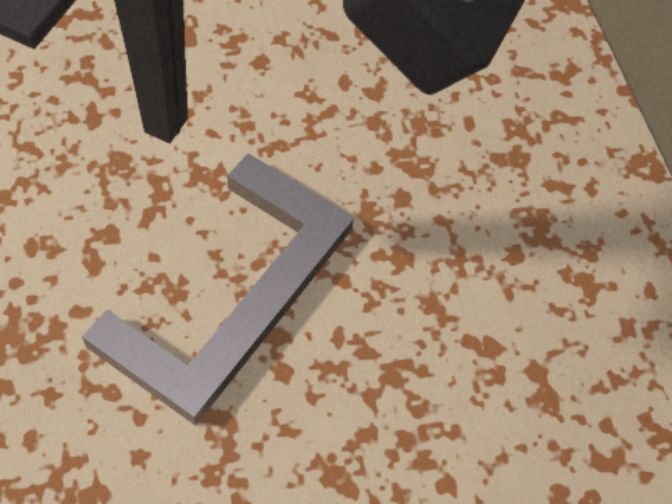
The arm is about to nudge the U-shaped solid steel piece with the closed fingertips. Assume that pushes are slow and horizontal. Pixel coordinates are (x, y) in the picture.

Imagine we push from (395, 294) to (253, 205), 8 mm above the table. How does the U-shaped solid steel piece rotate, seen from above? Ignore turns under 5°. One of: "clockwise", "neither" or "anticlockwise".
anticlockwise
